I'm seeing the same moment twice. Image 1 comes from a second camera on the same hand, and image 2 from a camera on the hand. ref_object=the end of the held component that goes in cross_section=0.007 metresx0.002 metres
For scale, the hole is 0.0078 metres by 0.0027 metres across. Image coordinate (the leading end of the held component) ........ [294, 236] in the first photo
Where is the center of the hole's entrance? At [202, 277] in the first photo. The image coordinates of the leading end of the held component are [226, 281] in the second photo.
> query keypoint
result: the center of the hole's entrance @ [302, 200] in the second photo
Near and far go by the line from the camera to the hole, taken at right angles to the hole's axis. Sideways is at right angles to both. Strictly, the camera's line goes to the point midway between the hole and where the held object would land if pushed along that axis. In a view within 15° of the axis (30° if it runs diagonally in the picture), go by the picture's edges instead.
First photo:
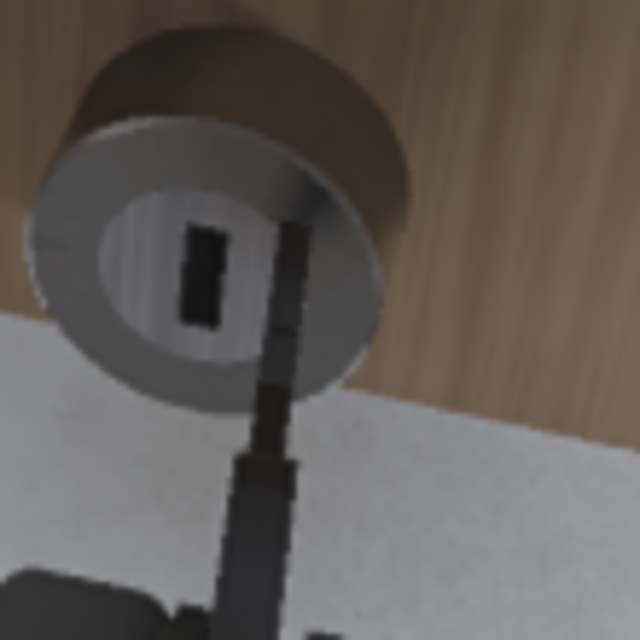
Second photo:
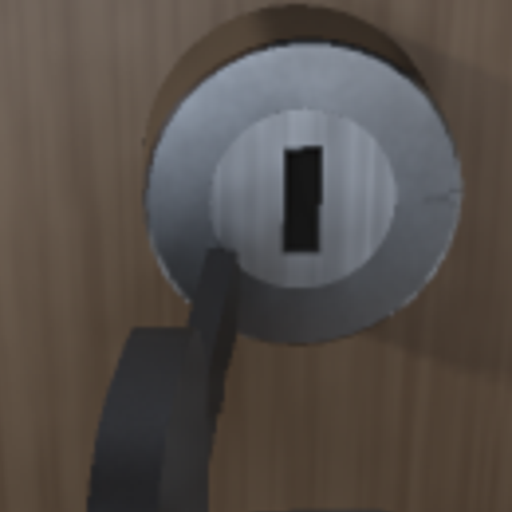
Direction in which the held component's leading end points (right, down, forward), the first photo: [0.00, -0.68, 0.73]
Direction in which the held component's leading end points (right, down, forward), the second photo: [0.12, -0.48, 0.87]

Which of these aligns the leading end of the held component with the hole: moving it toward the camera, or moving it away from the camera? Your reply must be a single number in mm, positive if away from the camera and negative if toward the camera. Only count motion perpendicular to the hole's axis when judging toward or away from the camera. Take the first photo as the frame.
+6.3

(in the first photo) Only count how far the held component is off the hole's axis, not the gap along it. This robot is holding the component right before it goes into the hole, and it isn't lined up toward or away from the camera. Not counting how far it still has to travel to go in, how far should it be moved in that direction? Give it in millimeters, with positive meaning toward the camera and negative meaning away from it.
-6.3 mm
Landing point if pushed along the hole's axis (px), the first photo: [298, 225]

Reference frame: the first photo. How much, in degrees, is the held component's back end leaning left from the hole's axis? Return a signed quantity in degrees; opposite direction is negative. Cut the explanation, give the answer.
-6.7

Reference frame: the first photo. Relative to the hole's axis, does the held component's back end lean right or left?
Right
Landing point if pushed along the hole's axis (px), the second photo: [225, 274]
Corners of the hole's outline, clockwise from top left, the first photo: [185, 221], [230, 231], [219, 331], [176, 322]
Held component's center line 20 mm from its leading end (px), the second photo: [196, 404]
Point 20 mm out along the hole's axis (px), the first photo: [122, 486]
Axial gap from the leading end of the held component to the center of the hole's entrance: 1.2 mm
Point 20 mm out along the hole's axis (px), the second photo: [328, 307]
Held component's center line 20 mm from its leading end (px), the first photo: [266, 452]
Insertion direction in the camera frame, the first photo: [0.12, -0.67, 0.73]
